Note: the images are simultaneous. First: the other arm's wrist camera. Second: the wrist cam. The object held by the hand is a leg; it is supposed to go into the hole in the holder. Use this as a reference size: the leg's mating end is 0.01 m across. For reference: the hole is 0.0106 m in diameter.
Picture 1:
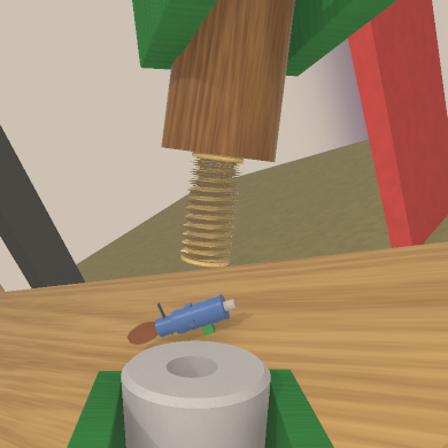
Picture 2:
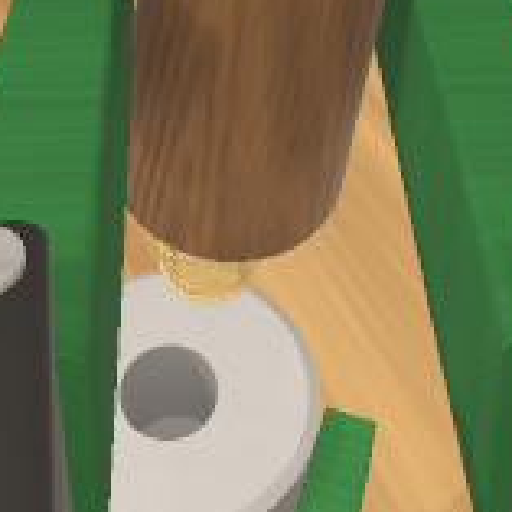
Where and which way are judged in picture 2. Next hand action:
Swing the leg's back end 7° left, pivoting on its leading end. Move the leg 5 mm left and 5 mm towards the camera. Then slide it straight in.
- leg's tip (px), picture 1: [204, 261]
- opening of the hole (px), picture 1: [191, 366]
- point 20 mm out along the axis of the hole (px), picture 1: [192, 269]
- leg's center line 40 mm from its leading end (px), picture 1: [235, 14]
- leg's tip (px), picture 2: [207, 258]
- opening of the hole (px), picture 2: [168, 391]
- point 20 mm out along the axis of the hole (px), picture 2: [160, 305]
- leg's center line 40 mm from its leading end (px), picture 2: [256, 14]
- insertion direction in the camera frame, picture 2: [-0.01, 0.66, 0.75]
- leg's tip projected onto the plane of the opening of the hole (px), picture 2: [211, 347]
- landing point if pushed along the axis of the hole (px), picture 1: [203, 354]
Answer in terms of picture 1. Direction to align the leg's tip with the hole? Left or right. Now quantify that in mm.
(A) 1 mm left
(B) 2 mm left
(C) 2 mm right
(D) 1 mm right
B
